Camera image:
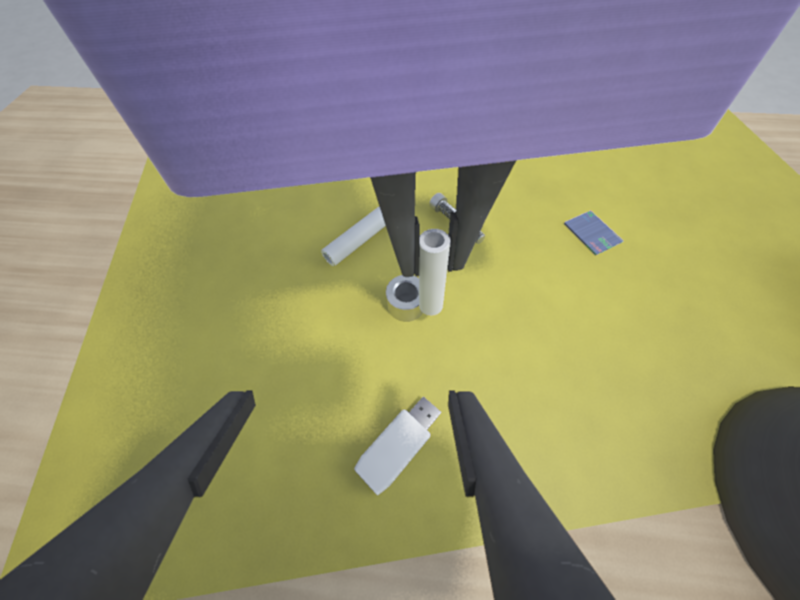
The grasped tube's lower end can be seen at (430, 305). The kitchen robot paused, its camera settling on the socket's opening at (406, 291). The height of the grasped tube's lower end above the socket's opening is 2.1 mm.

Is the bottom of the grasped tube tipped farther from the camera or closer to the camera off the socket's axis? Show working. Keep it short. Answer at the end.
If it were straight, the grasped tube would be seen about 29° from end-on
It's seen about 30° from end-on
Its back end leans 30 - 29 = 1° farther from the camera, so its bottom points closer to the camera
Final answer: Closer
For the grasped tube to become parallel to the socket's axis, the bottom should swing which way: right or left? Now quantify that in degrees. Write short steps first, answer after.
Bottom at (430, 305)
50 mm back along its center line: (433, 246)
If it were straight, that would be at (438, 249)
The difference has a component of 4.4 px left
At about 2.35 px/mm, that's 4.4 / 2.35 = 1.9 mm
Its back end leans asin(1.9 / 50) = 2° that way, so its bottom points right
Final answer: 2° left
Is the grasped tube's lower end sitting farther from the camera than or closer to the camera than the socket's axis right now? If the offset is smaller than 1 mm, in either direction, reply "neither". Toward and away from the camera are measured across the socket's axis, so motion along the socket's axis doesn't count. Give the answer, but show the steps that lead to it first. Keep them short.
Bottom at (430, 305), socket at (406, 291)
Gap along the axis ≈ 2.1 mm
Pushed straight in, it lands at (430, 306)
Its miss has a component of 14.1 px closer to the camera
Scale that way ≈ 1.52 px/mm
Offset = 14.1 / 1.52 = 9.3 mm
Final answer: Closer
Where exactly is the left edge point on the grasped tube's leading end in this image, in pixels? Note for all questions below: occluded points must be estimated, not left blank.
(419, 304)
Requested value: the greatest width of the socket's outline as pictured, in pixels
23
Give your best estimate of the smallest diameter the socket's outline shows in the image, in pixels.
20
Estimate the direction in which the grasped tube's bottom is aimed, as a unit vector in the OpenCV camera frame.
[0.05, 0.51, 0.86]
